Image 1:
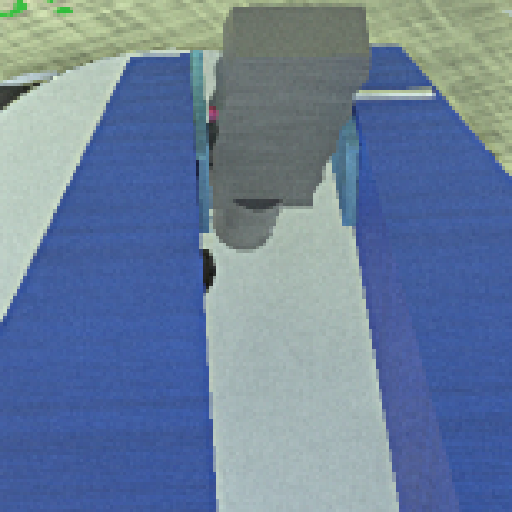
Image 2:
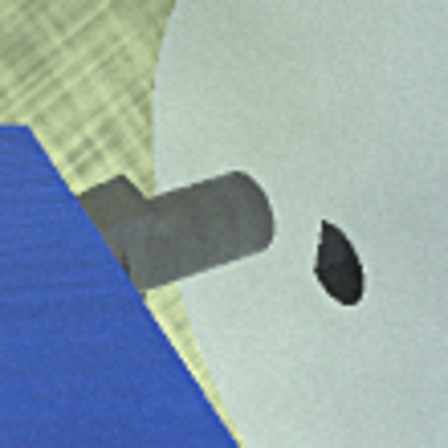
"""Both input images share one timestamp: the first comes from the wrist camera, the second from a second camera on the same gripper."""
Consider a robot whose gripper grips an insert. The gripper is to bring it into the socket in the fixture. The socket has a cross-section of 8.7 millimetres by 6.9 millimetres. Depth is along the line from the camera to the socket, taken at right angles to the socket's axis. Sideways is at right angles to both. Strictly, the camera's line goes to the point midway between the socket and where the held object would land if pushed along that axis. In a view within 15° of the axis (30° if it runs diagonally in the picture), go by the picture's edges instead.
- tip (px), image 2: (248, 210)
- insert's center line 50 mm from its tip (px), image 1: (293, 55)
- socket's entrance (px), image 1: (183, 268)
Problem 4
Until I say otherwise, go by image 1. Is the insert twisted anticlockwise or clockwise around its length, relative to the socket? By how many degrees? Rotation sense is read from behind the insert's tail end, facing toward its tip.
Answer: 0°
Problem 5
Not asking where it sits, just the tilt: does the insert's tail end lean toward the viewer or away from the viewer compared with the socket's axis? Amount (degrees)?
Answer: toward, 1°
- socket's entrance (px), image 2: (334, 263)
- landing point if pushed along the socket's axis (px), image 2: (324, 184)
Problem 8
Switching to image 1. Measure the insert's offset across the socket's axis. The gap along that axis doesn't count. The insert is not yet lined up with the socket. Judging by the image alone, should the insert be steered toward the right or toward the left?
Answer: Toward the left
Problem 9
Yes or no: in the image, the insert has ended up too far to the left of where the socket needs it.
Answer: No
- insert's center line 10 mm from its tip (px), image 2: (162, 238)
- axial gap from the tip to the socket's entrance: 8.9 mm
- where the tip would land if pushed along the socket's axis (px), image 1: (239, 242)
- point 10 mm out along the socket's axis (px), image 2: (251, 293)
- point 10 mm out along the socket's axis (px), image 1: (184, 244)
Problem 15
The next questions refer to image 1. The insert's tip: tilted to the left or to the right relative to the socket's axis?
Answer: left
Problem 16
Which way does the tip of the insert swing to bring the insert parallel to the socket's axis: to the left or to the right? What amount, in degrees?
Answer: right, 3°
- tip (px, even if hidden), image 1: (242, 220)
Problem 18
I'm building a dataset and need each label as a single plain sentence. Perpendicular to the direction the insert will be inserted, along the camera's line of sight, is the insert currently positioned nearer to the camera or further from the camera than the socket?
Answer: It is positioned further from the camera.
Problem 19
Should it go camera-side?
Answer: Yes.
